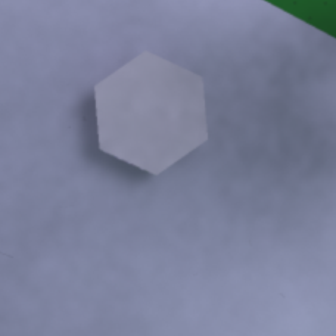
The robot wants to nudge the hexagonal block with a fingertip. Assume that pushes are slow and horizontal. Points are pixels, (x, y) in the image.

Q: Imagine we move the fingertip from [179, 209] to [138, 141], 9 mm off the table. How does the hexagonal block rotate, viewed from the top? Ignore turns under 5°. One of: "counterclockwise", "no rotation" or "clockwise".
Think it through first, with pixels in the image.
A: In the image, it goes mostly up.
The center of mass is at [150, 114].
The push's line passes left of the center of mass.
Pushing up, left of the center of mass, turns it clockwise.
Answer: clockwise
